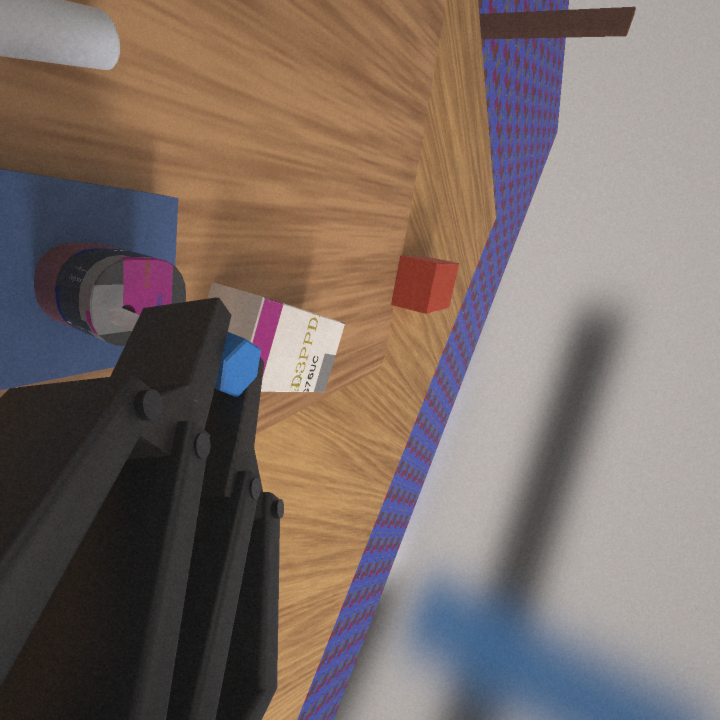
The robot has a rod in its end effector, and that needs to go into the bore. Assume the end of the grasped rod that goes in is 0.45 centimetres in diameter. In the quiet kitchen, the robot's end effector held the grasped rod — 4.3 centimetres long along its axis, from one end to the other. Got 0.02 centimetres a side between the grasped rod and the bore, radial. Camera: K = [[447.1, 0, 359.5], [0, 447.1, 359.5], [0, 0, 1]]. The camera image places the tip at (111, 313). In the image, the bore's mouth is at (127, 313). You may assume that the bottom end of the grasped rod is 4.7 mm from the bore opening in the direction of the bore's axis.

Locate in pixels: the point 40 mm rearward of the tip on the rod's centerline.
(231, 364)
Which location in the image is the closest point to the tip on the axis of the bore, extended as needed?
(138, 317)
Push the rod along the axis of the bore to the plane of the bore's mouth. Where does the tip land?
(100, 308)
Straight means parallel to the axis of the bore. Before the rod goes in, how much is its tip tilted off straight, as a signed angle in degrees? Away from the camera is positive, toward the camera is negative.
-5°
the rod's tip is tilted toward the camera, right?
yes
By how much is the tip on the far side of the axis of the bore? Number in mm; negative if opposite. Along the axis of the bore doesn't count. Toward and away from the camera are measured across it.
-8.1
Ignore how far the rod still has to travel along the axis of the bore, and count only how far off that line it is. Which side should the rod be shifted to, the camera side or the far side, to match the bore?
The far side, 8.1 mm.
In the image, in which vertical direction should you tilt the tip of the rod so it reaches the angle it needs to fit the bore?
Down
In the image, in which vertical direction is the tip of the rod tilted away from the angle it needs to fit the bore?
Up
